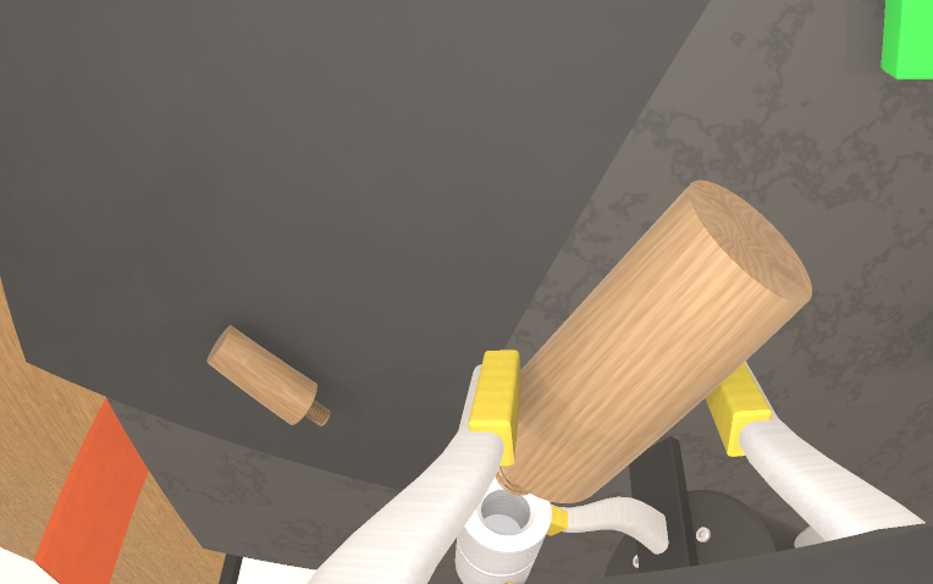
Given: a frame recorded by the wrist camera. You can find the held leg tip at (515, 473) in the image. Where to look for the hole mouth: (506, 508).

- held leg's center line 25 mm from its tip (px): (582, 410)
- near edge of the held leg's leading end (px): (510, 494)
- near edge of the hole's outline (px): (500, 529)
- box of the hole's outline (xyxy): [481, 486, 530, 530]
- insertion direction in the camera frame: [-0.23, 0.70, 0.67]
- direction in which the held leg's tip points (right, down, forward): [-0.53, 0.61, 0.58]
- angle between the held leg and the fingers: 73°
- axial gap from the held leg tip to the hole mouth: 12 mm
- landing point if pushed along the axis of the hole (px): (508, 501)
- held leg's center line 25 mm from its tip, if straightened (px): (535, 398)

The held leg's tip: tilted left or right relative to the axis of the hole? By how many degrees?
19° left

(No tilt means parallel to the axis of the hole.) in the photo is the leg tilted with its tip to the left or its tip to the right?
left

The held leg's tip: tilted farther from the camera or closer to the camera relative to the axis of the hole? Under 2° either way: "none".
closer

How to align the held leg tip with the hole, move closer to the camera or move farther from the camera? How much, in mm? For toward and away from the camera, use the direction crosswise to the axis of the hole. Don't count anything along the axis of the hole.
2 mm closer

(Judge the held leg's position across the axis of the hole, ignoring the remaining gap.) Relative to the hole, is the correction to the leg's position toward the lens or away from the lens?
Toward the lens
